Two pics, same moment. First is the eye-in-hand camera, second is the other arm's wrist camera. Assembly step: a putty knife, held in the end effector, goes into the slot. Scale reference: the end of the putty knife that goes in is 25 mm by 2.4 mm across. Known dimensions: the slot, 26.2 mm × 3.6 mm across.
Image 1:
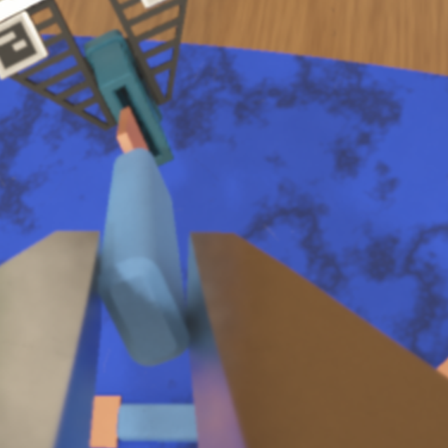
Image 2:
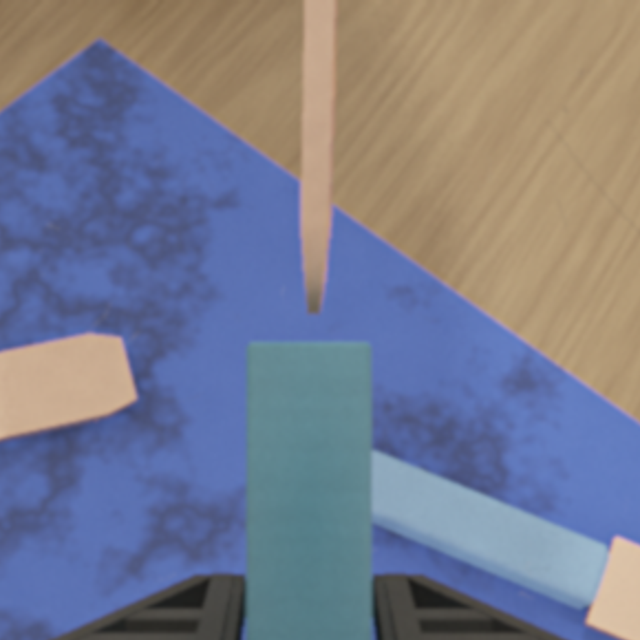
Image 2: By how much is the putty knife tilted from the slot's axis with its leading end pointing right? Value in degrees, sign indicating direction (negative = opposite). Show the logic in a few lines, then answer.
Leading end at (316, 303)
20 mm back along its center line: (321, 87)
If it were straight, that would be at (316, 104)
The difference has a component of 4.7 px right
At about 10.25 px/mm, that's 4.7 / 10.25 = 0.5 mm
Its rear end leans asin(0.5 / 20) = 1° that way, so its leading end points left
So: -1
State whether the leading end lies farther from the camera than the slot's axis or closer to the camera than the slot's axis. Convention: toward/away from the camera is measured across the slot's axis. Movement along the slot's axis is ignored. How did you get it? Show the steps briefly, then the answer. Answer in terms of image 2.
Image 2: leading end at (316, 303), slot at (308, 371)
Image 1: leading end at (142, 142), slot at (138, 125)
Let g be the gap along the axis, d the offset away from image 2's camera, and s the offset to the right in image 2
s ≈ 0.7 mm
In image 2 it looks 6.8 mm out along the axis: 0.99 g - 0.15 d = 6.8
In image 1 it looks 5.3 mm out along the axis: 0.47 g + 0.87 d + 0.11 s = 5.3
Solving: g = 7.2 mm, d = 2.1 mm
So: Farther
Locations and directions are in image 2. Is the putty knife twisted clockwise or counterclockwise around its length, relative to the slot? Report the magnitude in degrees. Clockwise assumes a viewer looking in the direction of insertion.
2° clockwise
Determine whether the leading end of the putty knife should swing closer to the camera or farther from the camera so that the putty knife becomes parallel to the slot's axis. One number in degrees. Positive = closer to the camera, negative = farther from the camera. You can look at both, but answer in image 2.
19
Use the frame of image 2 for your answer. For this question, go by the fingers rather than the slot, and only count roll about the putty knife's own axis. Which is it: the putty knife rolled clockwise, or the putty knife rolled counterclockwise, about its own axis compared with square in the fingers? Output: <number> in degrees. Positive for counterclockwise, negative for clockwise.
24
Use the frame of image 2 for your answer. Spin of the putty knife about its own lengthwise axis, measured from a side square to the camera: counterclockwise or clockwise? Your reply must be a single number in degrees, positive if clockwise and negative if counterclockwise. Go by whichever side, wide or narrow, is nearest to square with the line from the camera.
1
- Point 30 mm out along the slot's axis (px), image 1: (155, 175)
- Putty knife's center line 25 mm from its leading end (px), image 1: (142, 162)
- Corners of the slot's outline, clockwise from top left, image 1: (114, 92), (125, 87), (160, 155), (150, 160)
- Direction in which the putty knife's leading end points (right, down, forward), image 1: [0.00, -0.40, 0.92]
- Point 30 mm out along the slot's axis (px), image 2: (308, 66)
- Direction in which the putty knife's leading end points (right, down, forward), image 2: [-0.02, 0.95, 0.33]
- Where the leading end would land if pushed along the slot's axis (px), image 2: (316, 374)
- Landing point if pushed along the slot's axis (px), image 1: (139, 131)
